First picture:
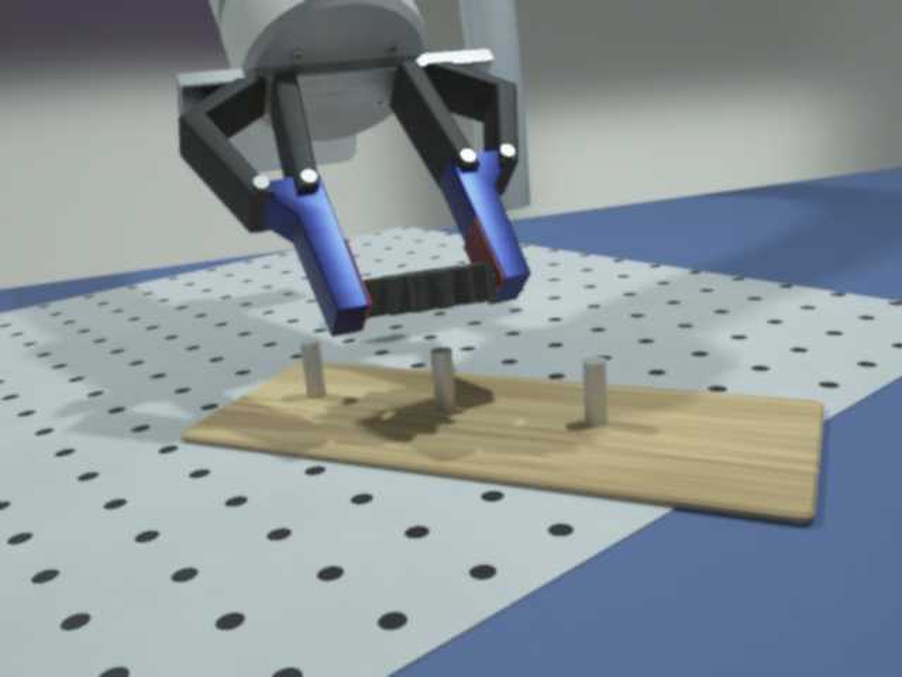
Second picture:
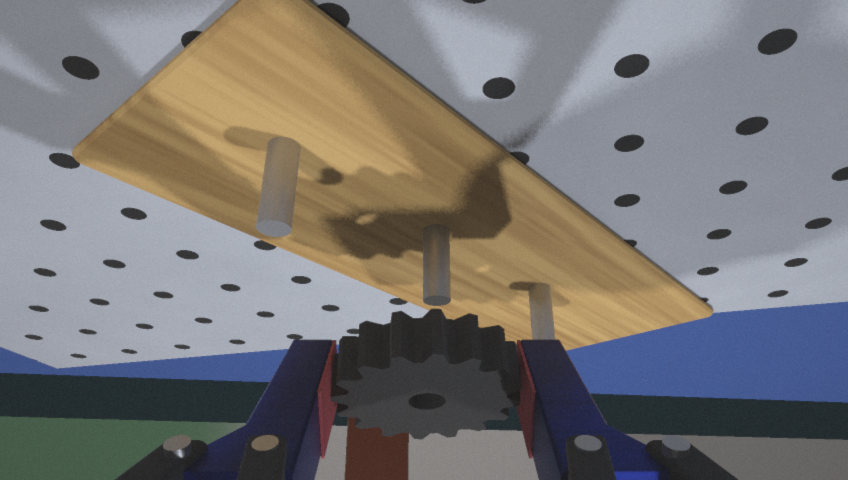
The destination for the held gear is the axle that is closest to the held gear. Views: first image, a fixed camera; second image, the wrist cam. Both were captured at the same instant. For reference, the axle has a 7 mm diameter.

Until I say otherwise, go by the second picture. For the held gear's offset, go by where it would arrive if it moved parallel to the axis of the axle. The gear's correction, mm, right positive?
2.8 mm
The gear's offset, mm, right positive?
-2.8 mm
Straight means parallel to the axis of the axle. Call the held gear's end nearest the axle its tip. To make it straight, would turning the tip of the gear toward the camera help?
Yes
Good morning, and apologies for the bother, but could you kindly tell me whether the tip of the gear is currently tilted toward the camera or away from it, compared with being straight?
Away
